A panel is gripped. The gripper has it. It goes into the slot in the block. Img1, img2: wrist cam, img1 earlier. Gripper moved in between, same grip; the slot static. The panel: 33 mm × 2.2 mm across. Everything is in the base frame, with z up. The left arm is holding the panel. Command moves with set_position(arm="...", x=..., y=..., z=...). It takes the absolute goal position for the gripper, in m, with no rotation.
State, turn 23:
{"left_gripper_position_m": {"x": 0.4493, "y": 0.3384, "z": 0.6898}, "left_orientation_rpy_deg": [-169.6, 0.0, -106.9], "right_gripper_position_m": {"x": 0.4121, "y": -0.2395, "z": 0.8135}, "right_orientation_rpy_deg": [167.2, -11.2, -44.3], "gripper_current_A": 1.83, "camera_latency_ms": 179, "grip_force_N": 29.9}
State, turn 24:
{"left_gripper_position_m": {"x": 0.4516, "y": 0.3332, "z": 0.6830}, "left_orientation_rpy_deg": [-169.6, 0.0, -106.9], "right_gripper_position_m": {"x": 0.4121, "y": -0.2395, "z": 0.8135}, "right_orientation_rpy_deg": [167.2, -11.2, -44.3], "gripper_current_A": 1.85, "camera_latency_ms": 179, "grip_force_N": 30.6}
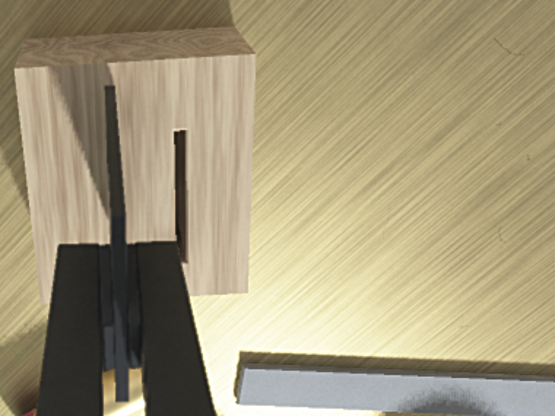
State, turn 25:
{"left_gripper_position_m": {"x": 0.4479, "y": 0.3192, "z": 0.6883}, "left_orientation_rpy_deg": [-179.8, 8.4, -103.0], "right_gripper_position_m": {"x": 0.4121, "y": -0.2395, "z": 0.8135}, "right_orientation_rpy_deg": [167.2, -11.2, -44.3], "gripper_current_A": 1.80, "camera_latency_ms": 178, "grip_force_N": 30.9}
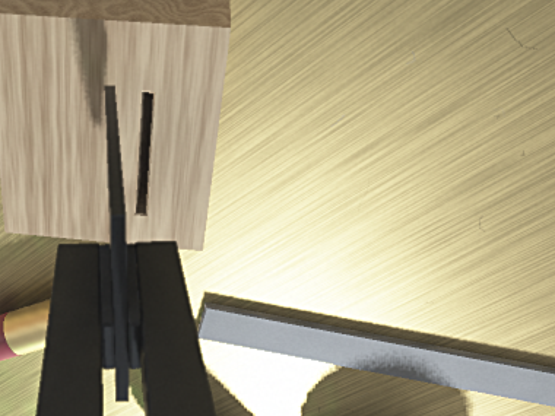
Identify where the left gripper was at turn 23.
{"x": 0.4493, "y": 0.3384, "z": 0.6898}
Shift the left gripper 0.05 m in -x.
set_position(arm="left", x=0.3979, y=0.3192, z=0.6883)
